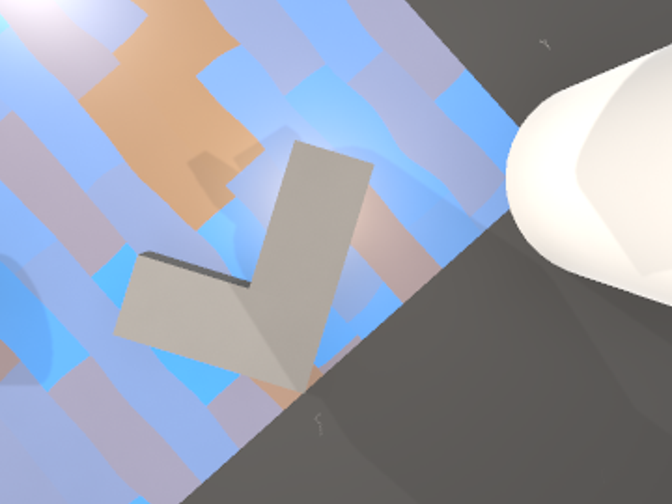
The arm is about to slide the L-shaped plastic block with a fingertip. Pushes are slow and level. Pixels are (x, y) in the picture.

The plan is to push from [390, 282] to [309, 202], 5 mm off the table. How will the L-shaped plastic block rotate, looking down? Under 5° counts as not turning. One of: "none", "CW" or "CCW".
CCW
